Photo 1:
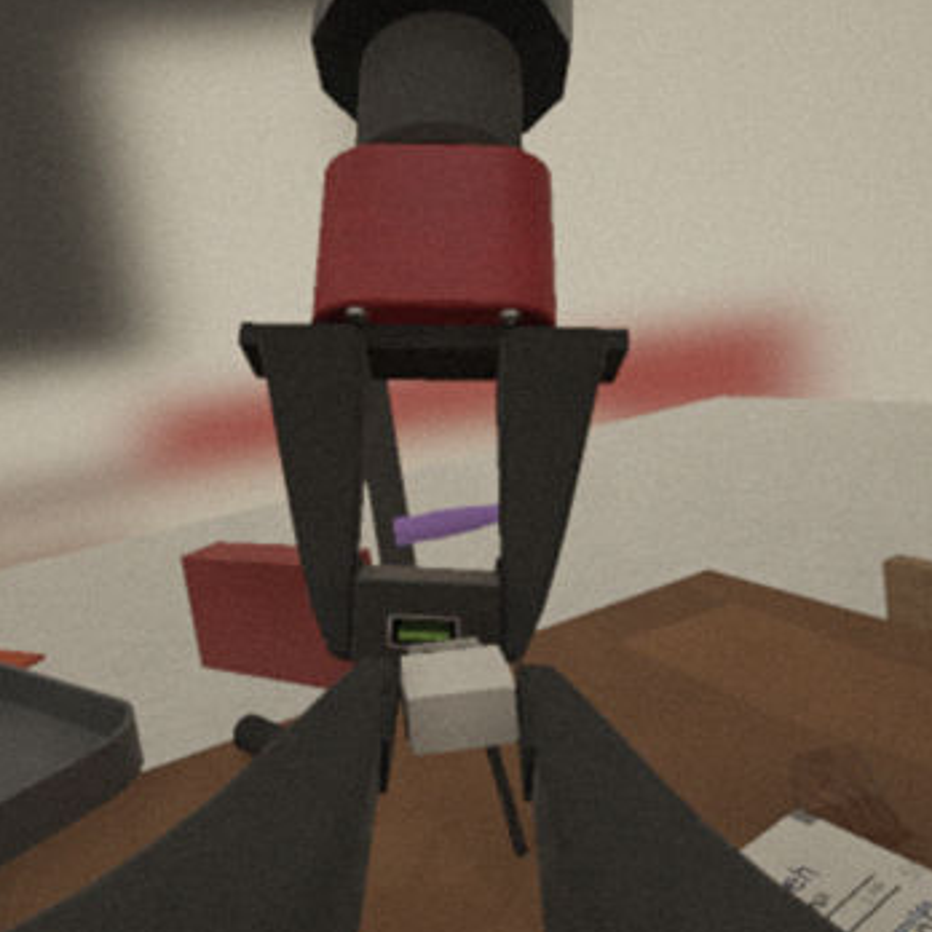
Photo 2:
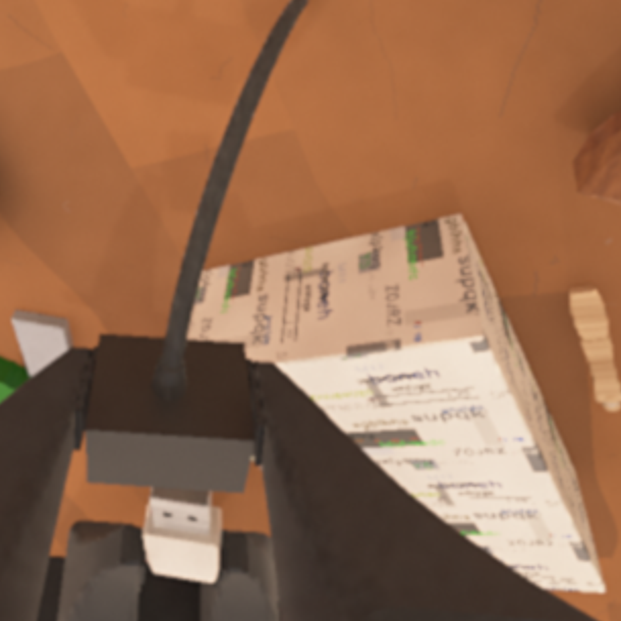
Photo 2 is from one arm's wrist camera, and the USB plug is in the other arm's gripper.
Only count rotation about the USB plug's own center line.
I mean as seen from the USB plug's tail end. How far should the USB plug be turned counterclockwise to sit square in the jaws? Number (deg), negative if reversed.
-8

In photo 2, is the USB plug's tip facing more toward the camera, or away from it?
toward
